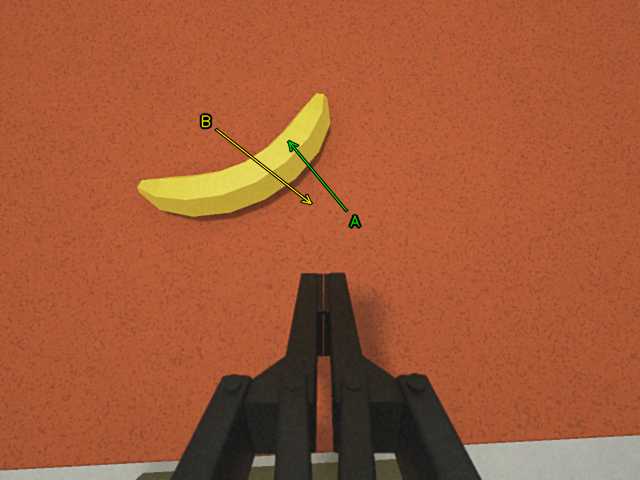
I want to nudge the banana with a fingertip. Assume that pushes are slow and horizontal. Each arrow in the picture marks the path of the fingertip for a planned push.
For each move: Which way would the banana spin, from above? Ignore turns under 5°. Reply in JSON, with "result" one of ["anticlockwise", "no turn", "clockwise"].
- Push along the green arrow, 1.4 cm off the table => {"result": "anticlockwise"}
